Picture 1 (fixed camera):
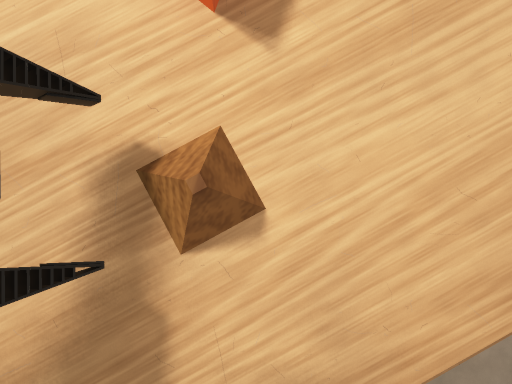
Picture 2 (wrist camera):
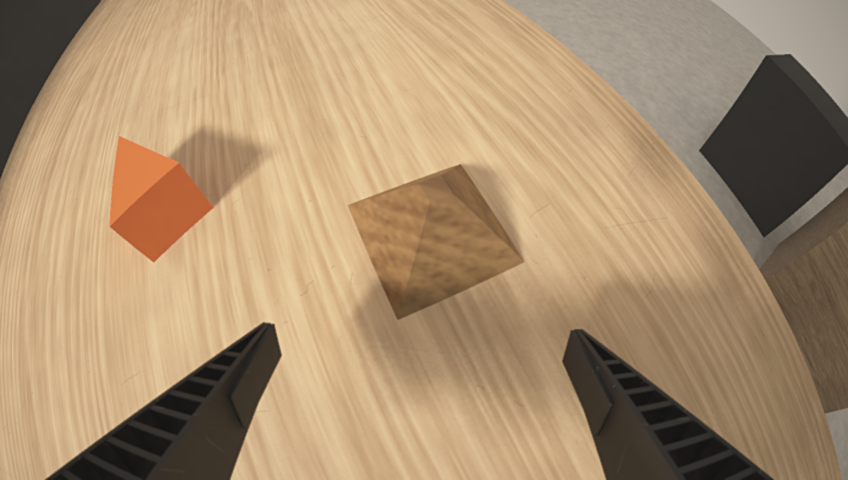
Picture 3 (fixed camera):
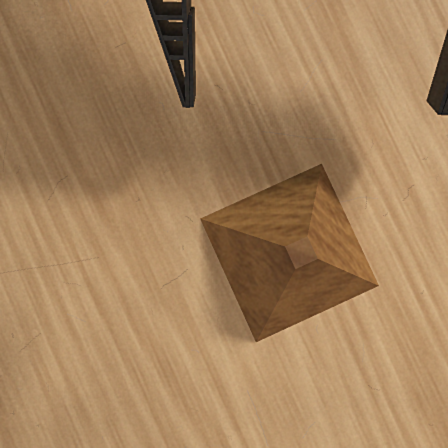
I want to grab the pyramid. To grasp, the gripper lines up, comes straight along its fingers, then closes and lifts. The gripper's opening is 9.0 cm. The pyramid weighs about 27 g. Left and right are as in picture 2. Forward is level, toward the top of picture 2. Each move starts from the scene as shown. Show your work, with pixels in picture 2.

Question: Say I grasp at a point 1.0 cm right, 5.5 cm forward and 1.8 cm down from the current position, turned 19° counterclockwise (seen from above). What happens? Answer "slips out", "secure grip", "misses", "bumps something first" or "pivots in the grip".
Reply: Open fingertips: (338, 249) and (541, 195)
Their height above the table: 1.2 cm
Way in: clear.
The fingers overlap it by 1.6 cm from their tips.
They meet a corner or a slope.
That's too steep for friction to hold.
Answer: slips out

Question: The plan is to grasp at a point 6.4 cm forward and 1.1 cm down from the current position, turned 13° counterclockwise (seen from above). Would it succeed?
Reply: Open fingertips: (312, 212) and (525, 177)
Their height above the table: 1.8 cm
Way in: clear.
The fingers overlap it by 2.0 cm from their tips.
They meet a corner or a slope.
That's too steep for friction to hold.
Answer: No.
